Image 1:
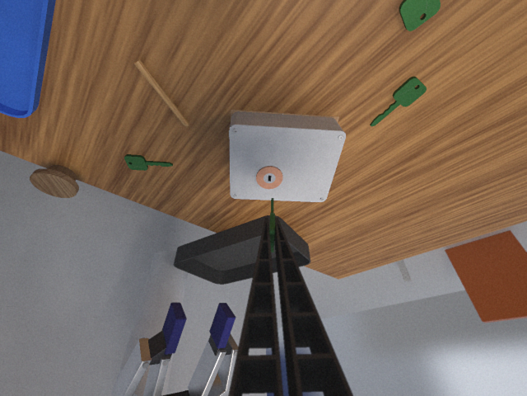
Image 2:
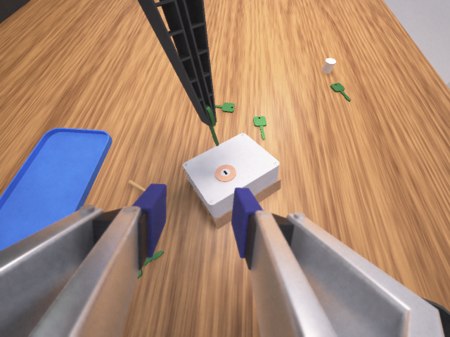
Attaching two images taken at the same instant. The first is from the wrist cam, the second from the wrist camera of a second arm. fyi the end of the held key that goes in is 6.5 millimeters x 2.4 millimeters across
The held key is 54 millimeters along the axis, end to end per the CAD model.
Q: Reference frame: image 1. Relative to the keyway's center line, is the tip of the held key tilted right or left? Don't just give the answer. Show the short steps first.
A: Tip at (272, 198)
50 mm back along its center line: (271, 240)
If it were straight, that would be at (276, 243)
The difference has a component of 4.6 px left
At about 1.43 px/mm, that's 4.6 / 1.43 = 3.2 mm
Its back end leans asin(3.2 / 50) = 4° that way, so its tip points right
Final answer: right

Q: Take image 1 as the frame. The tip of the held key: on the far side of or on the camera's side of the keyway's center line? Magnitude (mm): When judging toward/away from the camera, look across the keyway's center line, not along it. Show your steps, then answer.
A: Image 1: tip at (272, 198), keyway at (269, 178)
Image 2: tip at (217, 145), keyway at (225, 172)
Let g be the gap along the axis, d the offset away from image 1's camera, and s the offset to the right in image 1
s ≈ 1.1 mm
In image 1 it looks 17.9 mm out along the axis: 0.56 g + 0.83 d = 17.9
In image 2 it looks 32.5 mm out along the axis: 0.65 g - 0.64 d + 0.42 s = 32.5
Solving: g = 42.4 mm, d = -7.0 mm
Final answer: 7.0 mm to the camera's side

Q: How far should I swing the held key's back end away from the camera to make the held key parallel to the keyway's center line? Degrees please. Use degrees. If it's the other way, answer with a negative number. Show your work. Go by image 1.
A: Tip at (272, 198)
50 mm back along its center line: (271, 240)
If it were straight, that would be at (276, 243)
The difference has a component of 3.9 px towards the camera
At about 0.94 px/mm, that's 3.9 / 0.94 = 4.1 mm
Its back end leans asin(4.1 / 50) = 5° that way, so its tip points away from the camera
Final answer: +5

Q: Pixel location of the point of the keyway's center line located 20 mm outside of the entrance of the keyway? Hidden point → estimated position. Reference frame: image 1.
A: (270, 190)

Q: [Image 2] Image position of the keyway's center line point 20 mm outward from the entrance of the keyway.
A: (223, 162)

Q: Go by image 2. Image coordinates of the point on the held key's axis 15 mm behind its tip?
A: (214, 135)

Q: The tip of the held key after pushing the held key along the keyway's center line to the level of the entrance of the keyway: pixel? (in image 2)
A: (222, 169)

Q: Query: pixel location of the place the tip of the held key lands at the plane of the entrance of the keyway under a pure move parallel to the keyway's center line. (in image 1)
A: (270, 172)
